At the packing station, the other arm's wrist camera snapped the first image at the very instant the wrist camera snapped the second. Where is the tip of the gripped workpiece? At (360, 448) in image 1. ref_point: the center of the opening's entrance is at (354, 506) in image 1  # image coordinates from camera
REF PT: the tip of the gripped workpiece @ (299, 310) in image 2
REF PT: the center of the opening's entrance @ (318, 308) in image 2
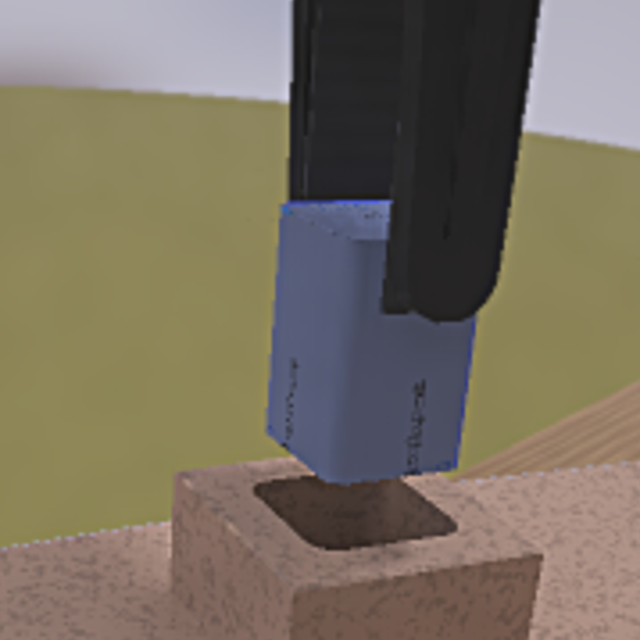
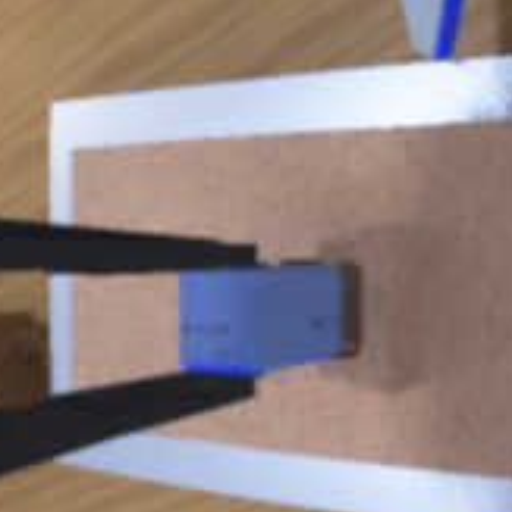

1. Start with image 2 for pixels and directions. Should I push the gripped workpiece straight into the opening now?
Yes. It's lined up and straight, so guide it straight in.
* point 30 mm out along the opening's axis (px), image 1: (381, 230)
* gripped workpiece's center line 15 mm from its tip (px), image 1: (374, 310)
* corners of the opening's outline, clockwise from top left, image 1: (243, 483), (384, 466), (469, 532), (319, 554)
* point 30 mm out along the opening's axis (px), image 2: (224, 320)
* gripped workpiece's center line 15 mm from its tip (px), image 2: (253, 316)
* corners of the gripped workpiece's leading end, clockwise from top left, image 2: (260, 264), (340, 266), (340, 358), (260, 353)
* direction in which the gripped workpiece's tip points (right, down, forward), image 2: [0.57, 0.00, 0.82]
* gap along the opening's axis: 6.7 mm
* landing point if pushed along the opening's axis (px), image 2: (318, 308)
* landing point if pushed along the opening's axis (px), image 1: (354, 506)
